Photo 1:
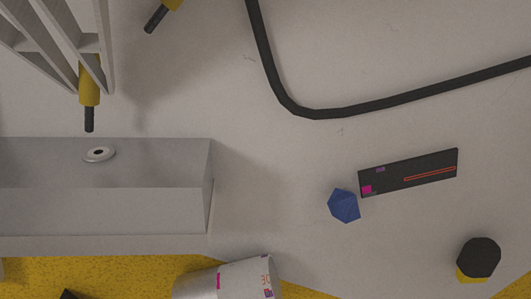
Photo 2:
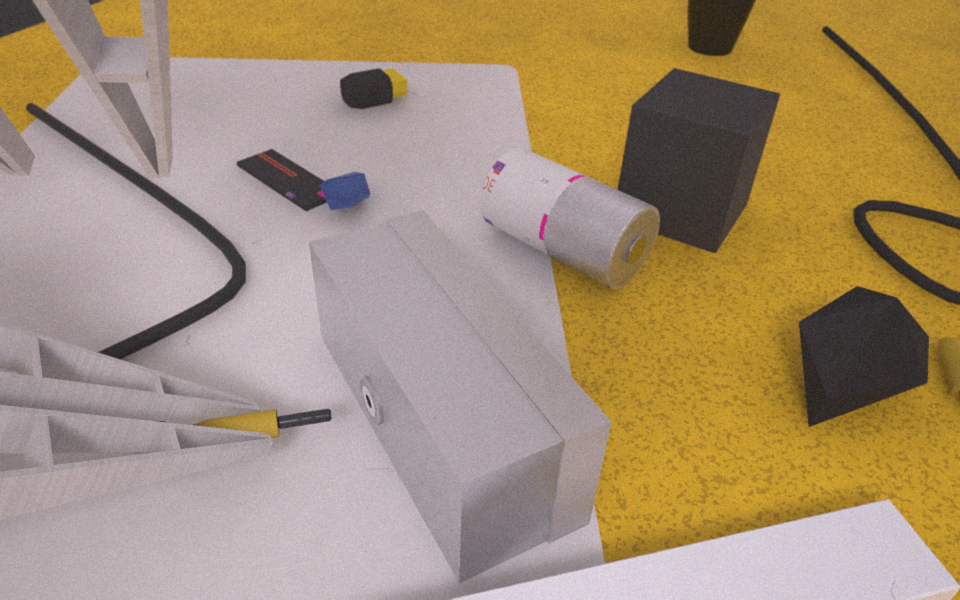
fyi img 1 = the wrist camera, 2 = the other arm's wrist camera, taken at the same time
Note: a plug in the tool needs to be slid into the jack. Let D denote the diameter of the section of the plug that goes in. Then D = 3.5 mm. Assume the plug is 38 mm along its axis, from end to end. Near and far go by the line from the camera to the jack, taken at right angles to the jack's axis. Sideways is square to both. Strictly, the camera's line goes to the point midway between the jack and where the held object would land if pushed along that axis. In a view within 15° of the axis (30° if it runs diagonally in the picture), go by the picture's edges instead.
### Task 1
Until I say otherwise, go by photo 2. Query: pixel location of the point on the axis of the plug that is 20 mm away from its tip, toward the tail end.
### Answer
(254,426)
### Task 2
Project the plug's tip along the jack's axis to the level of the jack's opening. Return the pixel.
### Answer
(369,400)
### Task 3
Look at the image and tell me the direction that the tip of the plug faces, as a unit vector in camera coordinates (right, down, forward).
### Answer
[0.97, -0.12, 0.22]
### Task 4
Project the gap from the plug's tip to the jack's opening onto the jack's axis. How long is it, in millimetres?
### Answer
11.1 mm
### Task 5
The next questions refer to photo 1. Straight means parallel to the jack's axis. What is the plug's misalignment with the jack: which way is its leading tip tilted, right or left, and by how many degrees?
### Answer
Left, 13 degrees
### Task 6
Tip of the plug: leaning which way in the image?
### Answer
Left
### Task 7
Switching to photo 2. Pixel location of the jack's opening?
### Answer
(368,401)
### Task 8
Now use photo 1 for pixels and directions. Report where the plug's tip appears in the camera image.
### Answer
(89,131)
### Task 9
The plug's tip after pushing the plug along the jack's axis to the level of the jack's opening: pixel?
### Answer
(95,153)
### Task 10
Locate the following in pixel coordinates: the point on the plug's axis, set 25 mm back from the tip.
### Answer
(89,76)
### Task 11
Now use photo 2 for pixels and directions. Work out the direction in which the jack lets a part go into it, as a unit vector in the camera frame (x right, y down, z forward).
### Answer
[0.88, -0.28, 0.39]
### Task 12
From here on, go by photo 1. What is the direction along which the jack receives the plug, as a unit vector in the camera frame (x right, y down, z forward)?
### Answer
[-0.04, 0.84, 0.53]
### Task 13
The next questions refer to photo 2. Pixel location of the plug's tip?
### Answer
(331,414)
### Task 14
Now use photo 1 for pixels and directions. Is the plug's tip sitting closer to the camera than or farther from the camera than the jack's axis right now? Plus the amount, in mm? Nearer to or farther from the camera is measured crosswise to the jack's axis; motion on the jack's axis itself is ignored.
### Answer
Closer, 0.5 mm
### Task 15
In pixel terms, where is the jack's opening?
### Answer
(98,152)
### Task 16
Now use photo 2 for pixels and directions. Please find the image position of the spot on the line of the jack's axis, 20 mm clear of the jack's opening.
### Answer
(298,426)
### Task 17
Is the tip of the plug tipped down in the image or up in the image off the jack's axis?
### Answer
Down
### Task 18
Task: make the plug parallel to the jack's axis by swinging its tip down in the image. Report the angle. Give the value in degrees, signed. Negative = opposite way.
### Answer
-11
